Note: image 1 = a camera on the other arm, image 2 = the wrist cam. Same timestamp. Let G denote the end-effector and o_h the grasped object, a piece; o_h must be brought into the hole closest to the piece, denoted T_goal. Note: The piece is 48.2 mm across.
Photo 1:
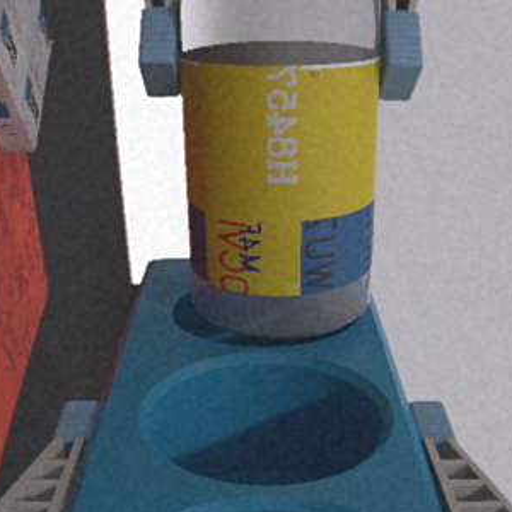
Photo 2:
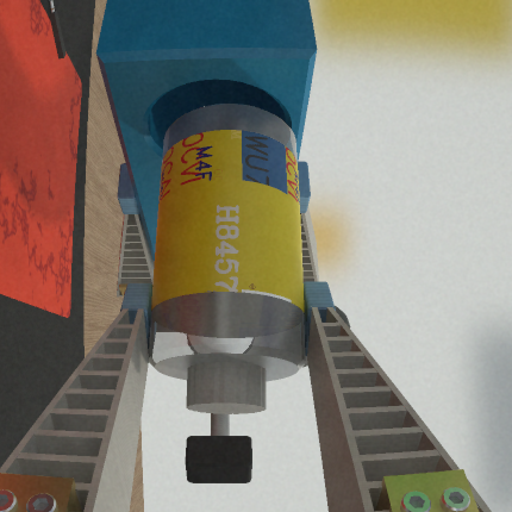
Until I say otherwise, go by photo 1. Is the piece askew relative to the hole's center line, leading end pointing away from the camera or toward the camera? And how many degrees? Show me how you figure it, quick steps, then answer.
If it were straight, the piece would be seen about 67° from end-on
It's seen about 65° from end-on
Its rear end leans 67 - 65 = 2° toward the camera, so its leading end points away from the camera
Answer: away, 2 degrees

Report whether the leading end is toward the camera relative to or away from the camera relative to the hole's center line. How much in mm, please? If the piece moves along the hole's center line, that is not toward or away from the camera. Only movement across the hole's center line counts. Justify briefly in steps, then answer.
Photo 1: leading end at [280, 300], hole at [263, 303]
Photo 2: leading end at [230, 141], hole at [216, 130]
Let g be the gap along the axis, d the offset away from photo 1's camera, and s the offset to the right in photo 1
s ≈ 4.8 mm
In photo 1 it looks 0.7 mm out along the axis: 0.92 g + 0.4 d = 0.7
In photo 2 it looks 3.8 mm out along the axis: 0.78 g - 0.62 d = 3.8
Solving: g = 2.2 mm, d = -3.3 mm
Answer: toward, 3.3 mm

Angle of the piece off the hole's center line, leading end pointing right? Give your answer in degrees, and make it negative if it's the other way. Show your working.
Leading end at [280, 300]
50 mm back along its center line: [280, 119]
If it were straight, that would be at [283, 118]
The difference has a component of 3.4 px left
At about 4.03 px/mm, that's 3.4 / 4.03 = 0.8 mm
Its rear end leans asin(0.8 / 50) = 1° that way, so its leading end points right
Answer: 1

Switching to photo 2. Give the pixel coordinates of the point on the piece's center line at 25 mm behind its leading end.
[229, 200]

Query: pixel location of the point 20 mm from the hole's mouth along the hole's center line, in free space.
[216, 176]

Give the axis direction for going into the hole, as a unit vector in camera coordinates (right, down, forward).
[0.01, -0.92, 0.39]

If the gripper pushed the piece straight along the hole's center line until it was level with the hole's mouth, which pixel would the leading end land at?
[229, 136]

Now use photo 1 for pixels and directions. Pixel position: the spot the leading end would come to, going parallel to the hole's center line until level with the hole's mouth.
[280, 308]

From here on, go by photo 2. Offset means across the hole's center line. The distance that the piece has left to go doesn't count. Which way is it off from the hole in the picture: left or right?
Right
